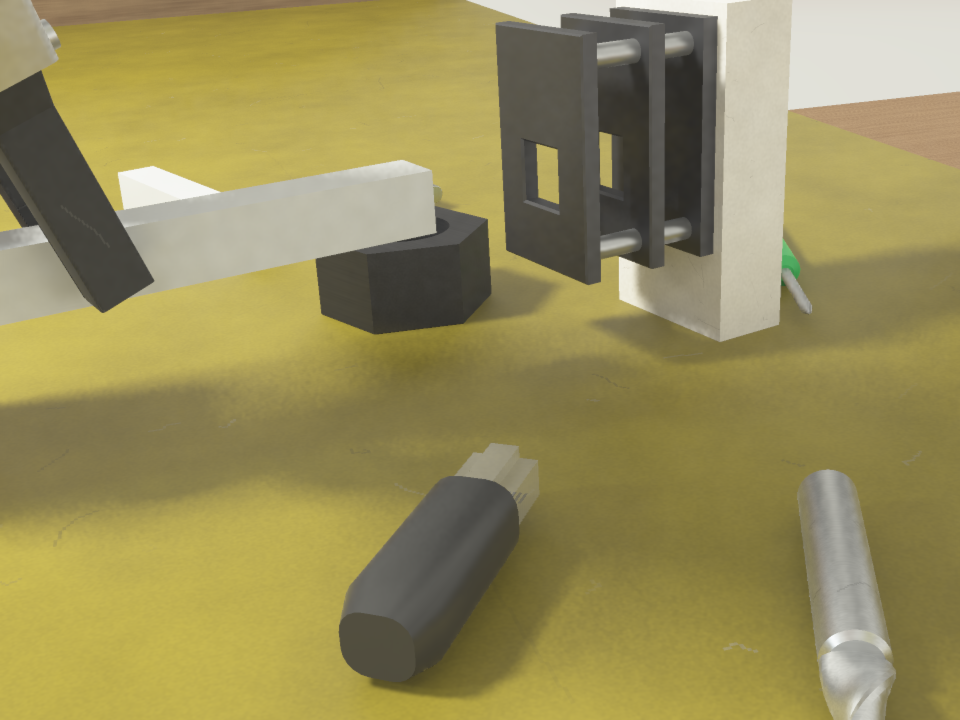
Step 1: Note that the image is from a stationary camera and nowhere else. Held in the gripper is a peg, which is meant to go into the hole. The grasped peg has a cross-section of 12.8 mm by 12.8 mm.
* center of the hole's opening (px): [539, 175]
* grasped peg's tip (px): [419, 195]
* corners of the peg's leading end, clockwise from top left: [402, 159], [432, 170], [436, 232], [407, 219]
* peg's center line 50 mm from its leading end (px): [181, 242]
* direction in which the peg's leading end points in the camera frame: [0.86, -0.23, 0.45]
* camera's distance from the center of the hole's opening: 26.6 cm
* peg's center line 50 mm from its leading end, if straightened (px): [181, 242]
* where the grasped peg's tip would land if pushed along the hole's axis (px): [539, 172]
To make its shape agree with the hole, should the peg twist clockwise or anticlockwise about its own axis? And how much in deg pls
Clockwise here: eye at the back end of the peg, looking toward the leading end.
0°
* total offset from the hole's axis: 0.8 mm
